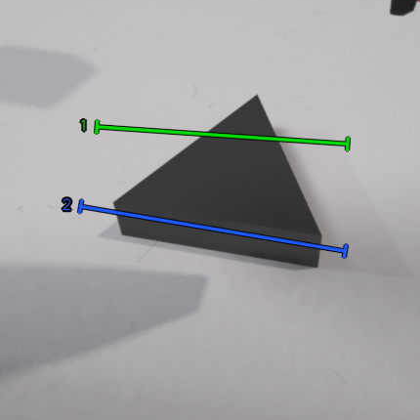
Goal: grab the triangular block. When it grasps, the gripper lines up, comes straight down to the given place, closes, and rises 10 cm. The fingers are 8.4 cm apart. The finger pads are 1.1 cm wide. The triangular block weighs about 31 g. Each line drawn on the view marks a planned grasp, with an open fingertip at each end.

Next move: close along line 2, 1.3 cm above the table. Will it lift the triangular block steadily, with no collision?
Yes.
